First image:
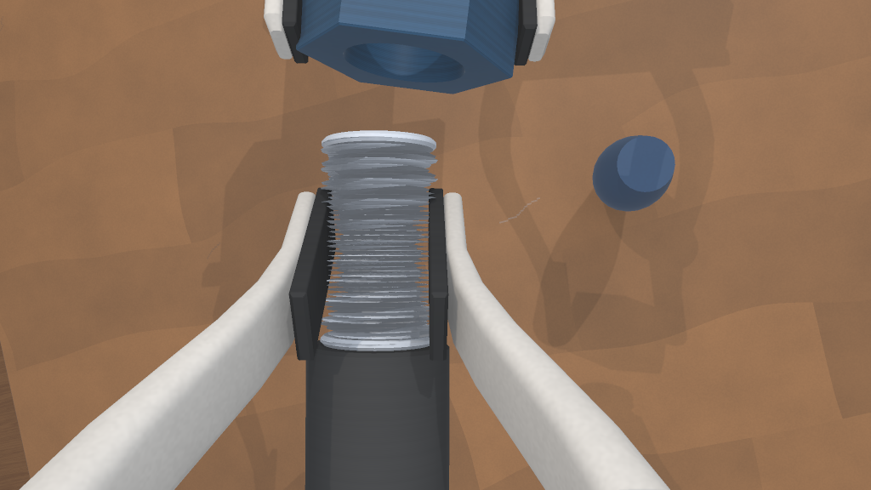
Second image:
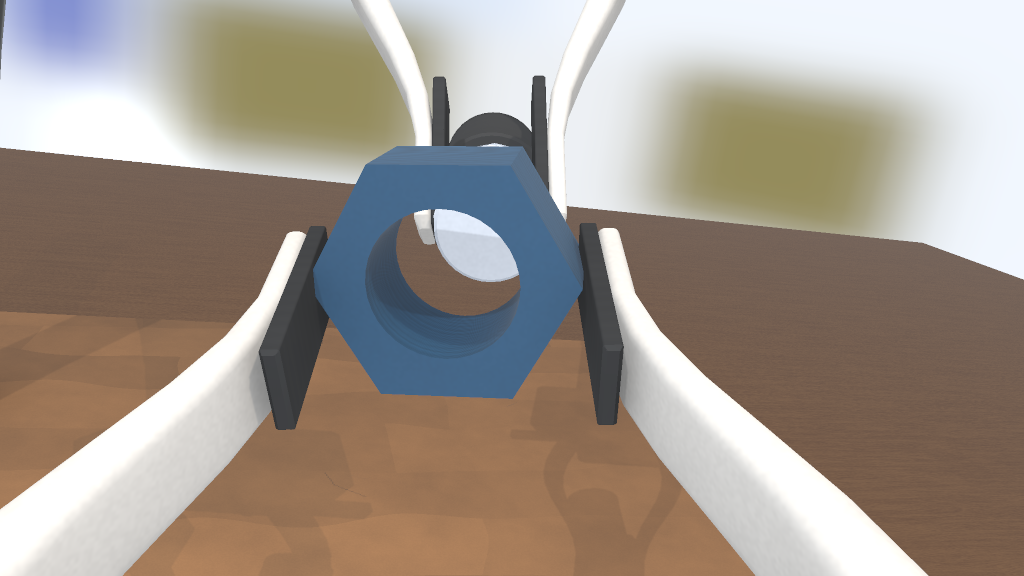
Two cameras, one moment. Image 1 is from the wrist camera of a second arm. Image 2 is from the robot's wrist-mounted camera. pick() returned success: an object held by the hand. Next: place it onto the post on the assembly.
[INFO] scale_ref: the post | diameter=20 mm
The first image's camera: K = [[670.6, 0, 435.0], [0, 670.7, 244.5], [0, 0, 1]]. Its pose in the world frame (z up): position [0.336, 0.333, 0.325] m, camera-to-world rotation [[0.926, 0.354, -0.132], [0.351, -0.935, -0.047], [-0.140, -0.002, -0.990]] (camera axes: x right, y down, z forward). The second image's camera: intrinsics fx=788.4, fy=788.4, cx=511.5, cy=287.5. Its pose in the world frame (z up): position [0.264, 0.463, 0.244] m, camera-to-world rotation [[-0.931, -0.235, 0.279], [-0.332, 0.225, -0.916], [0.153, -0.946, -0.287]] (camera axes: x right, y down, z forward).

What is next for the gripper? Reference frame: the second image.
Tilt the object's tail end 7 deg to the right, pivoting on its leading end. Shift the object 4.1 mm to the right. Then slide it straight on.
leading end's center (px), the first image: (404, 64)
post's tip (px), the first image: (379, 140)
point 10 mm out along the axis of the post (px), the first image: (379, 81)
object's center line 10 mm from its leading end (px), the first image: (411, 6)
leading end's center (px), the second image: (462, 251)
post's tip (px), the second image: (490, 228)
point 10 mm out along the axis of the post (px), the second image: (490, 243)
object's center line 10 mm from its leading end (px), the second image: (451, 270)
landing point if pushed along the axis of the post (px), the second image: (466, 231)
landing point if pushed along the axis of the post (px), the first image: (403, 141)
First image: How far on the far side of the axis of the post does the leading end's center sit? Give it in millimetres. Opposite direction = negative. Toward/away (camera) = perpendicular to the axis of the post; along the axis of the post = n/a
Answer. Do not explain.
0.3
